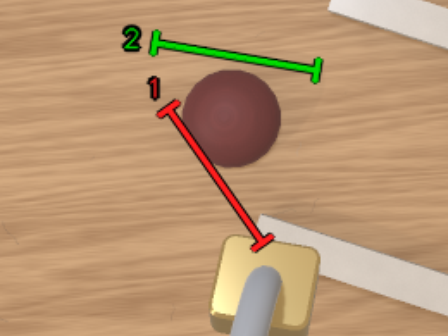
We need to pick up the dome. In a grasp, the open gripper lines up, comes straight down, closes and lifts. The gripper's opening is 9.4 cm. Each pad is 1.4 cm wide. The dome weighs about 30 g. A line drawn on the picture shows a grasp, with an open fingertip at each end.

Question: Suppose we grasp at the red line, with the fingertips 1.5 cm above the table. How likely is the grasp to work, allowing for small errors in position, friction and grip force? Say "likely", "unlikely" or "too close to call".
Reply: unlikely
